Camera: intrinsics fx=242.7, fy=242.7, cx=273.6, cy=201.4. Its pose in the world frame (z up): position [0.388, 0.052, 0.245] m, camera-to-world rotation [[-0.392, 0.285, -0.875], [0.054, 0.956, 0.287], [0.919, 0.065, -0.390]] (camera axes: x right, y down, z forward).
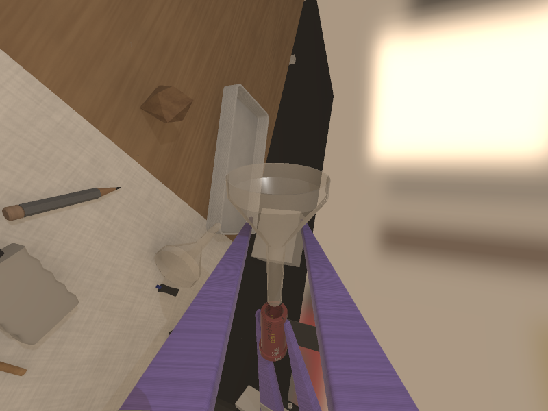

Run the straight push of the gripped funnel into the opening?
Yes. It's lined up and straight, so push it straight in.
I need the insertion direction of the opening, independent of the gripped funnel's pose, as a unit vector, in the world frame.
[-0.08, 0.99, -0.11]
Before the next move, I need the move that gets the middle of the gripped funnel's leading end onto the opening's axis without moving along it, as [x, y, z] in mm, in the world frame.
[0.0, 0.0, 0.0]
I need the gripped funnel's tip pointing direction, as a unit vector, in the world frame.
[-0.08, 0.99, -0.11]
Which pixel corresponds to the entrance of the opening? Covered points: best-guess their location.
(274, 310)
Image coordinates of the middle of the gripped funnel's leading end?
(274, 300)
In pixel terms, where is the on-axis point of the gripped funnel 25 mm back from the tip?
(275, 273)
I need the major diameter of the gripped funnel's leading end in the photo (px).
14
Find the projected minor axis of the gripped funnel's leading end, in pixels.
11
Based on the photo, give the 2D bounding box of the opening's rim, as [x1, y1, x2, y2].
[264, 303, 283, 318]
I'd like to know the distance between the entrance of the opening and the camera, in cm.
19.6 cm
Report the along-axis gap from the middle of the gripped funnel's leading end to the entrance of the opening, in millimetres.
9.3
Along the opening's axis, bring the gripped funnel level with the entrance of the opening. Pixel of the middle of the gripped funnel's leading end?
(274, 310)
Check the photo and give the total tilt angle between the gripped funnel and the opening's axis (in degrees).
0
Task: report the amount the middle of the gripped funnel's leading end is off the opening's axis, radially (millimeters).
0.0
